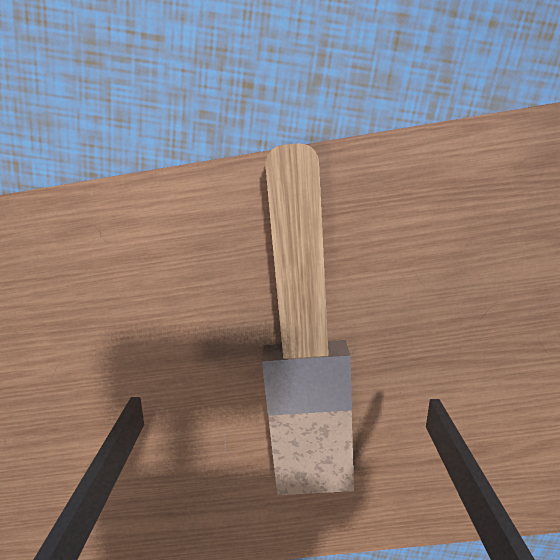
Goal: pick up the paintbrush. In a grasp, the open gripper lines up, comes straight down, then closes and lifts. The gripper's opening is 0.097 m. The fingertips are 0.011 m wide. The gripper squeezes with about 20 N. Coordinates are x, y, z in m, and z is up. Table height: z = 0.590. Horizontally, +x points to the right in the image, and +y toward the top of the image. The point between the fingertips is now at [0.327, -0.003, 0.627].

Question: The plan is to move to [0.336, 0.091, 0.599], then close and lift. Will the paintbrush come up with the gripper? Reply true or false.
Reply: false

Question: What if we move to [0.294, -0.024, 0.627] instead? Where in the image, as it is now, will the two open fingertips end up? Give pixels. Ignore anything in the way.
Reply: [59, 457] and [327, 459]

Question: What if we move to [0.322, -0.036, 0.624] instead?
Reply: [143, 475] and [398, 478]
